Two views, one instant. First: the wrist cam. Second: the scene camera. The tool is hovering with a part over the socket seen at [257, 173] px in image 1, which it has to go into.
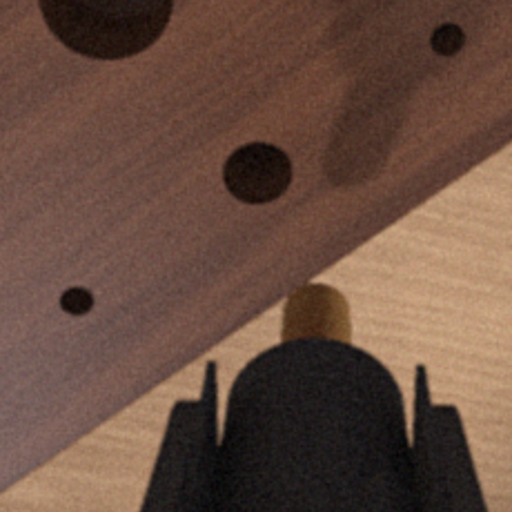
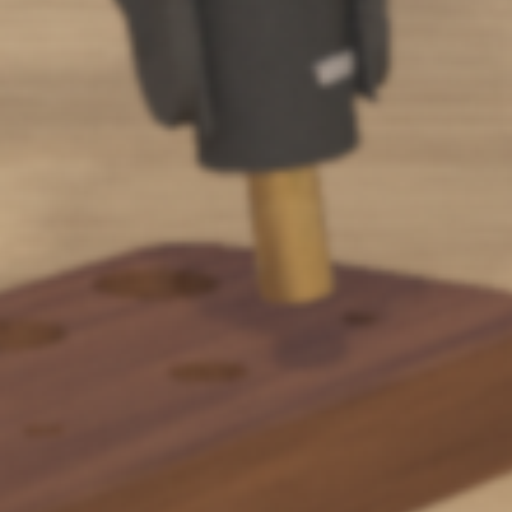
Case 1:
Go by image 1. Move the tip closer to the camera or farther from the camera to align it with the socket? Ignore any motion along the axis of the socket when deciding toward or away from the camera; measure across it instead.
closer
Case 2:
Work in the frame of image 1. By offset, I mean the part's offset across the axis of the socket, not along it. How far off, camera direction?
14.0 mm too far from the camera.
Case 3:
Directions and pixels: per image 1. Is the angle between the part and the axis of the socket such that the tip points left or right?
right
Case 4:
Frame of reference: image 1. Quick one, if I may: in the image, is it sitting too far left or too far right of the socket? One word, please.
right
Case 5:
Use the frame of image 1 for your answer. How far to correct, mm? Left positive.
5.1 mm
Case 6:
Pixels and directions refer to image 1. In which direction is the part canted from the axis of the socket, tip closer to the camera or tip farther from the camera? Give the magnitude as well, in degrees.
2.1° farther
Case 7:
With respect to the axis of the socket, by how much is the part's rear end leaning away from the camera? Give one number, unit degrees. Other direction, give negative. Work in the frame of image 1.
-2.1
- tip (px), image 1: [316, 310]
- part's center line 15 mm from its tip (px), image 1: [315, 396]
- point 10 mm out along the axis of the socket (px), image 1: [262, 212]
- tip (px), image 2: [297, 292]
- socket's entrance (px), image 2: [209, 371]
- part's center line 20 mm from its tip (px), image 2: [276, 132]
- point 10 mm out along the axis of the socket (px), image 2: [209, 293]
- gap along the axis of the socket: 12.7 mm
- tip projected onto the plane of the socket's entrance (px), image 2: [297, 393]
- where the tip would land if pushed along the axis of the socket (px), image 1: [305, 252]
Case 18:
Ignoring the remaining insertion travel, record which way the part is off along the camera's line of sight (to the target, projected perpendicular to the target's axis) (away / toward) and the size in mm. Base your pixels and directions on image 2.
Toward, 10.5 mm
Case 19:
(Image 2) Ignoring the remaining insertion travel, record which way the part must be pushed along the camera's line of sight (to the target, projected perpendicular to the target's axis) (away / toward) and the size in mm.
Away, 10.5 mm
